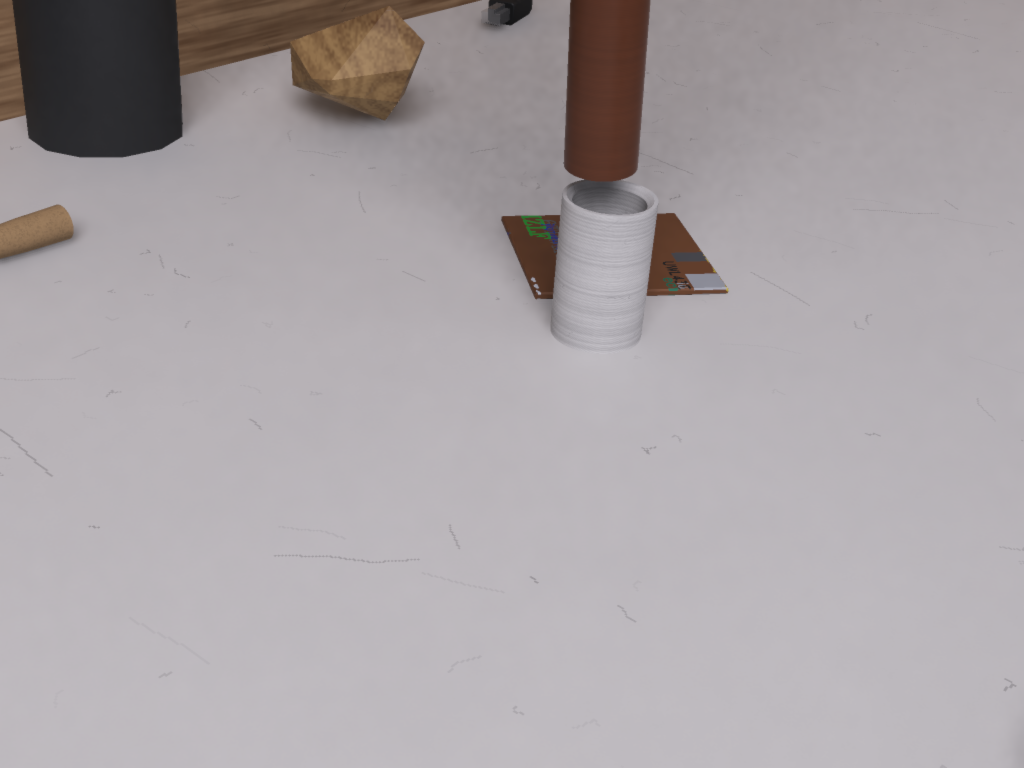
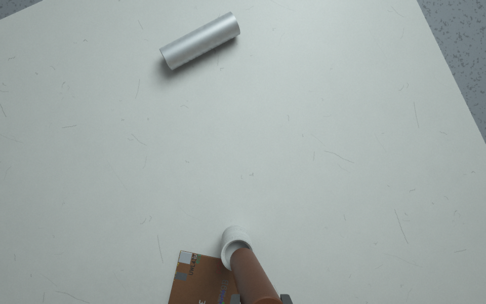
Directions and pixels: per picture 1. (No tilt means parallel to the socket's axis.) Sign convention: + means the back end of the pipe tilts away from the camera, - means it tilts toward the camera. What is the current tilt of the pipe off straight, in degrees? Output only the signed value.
-4
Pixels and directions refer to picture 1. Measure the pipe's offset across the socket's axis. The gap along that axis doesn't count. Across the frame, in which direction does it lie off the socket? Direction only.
left
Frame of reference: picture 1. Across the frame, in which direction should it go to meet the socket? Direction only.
right
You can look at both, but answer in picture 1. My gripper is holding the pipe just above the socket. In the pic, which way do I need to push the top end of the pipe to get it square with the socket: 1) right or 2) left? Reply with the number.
1
